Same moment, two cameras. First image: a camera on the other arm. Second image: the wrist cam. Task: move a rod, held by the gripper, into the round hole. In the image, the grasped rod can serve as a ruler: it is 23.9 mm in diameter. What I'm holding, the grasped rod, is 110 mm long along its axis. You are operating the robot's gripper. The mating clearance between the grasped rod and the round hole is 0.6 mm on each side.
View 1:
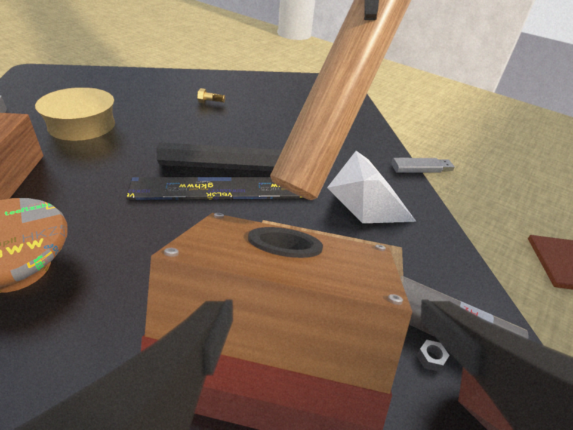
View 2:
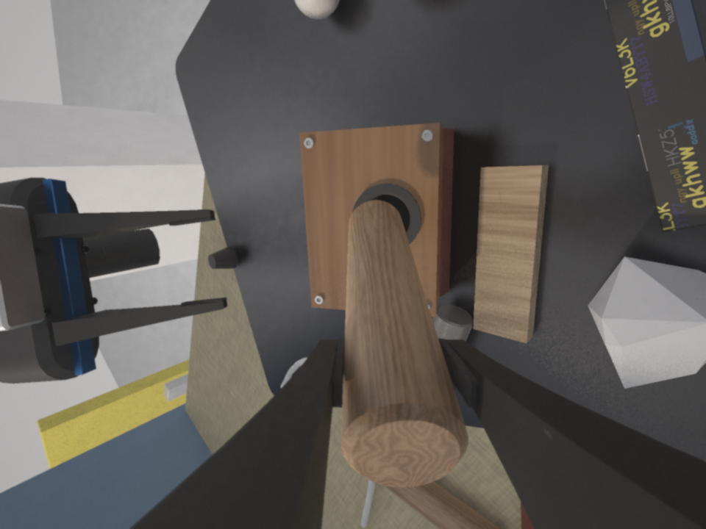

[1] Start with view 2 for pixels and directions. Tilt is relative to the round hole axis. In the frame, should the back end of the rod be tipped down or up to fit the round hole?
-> up

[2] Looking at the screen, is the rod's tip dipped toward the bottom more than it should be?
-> No

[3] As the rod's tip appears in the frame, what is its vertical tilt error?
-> Tip tilted up

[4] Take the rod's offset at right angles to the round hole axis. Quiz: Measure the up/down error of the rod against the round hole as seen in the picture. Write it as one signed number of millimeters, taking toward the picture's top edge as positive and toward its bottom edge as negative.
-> +1.1 mm

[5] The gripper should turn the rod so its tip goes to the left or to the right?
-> So the tip goes to the right.
